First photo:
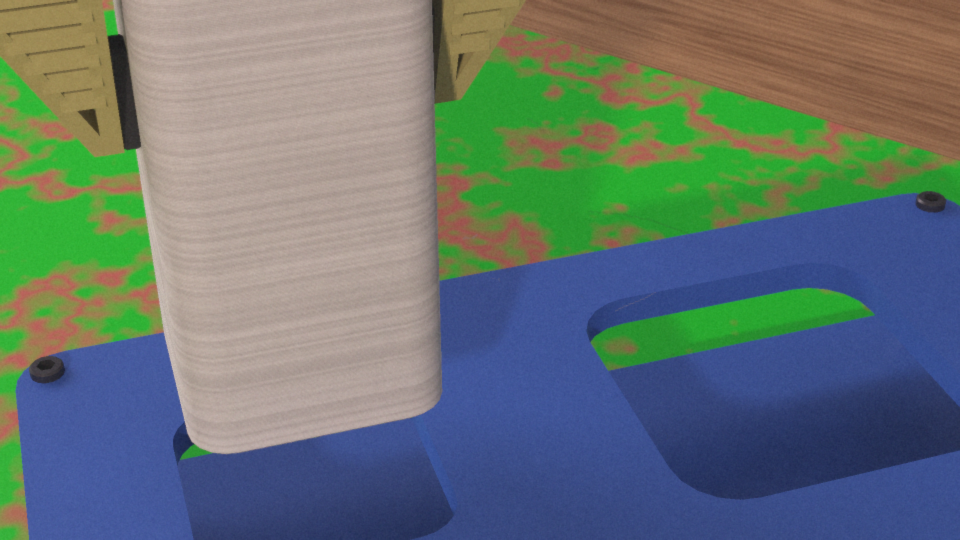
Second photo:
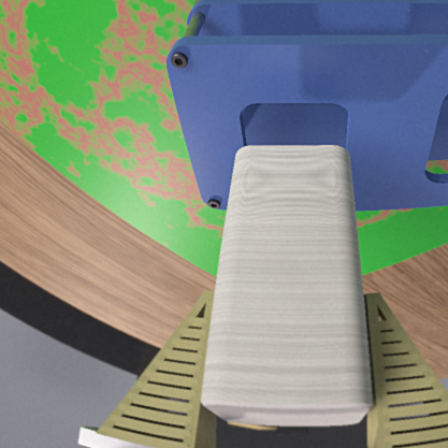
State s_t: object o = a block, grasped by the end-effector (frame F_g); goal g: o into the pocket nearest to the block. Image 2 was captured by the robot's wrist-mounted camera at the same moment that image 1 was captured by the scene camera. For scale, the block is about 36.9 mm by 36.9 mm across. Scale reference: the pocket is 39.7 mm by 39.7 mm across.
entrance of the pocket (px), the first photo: [311, 469]
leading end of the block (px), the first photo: [299, 362]
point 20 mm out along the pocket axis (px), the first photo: [301, 368]
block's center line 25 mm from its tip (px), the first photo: [286, 221]
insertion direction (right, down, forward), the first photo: [0.01, 0.83, 0.56]
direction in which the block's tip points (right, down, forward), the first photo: [0.01, 0.83, 0.56]
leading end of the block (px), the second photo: [293, 181]
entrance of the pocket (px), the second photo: [295, 143]
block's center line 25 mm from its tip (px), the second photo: [292, 242]
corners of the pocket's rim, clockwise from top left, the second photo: [237, 102], [350, 102], [345, 176], [248, 176]
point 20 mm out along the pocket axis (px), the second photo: [293, 183]
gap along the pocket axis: 19.9 mm
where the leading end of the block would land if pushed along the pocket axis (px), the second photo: [295, 140]
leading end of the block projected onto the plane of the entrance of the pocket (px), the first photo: [309, 463]
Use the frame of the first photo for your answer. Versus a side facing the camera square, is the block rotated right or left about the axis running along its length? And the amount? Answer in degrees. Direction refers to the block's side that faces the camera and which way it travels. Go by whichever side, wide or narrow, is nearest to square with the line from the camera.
9 degrees right
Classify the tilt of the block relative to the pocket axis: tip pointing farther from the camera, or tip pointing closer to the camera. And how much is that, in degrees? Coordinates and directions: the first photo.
0 degrees
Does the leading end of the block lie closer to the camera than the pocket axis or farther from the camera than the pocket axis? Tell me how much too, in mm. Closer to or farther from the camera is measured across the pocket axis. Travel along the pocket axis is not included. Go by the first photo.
1.4 mm farther
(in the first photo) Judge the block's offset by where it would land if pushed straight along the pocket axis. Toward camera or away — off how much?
1.4 mm away from the camera.
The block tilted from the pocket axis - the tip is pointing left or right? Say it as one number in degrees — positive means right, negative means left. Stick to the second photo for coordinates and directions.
0
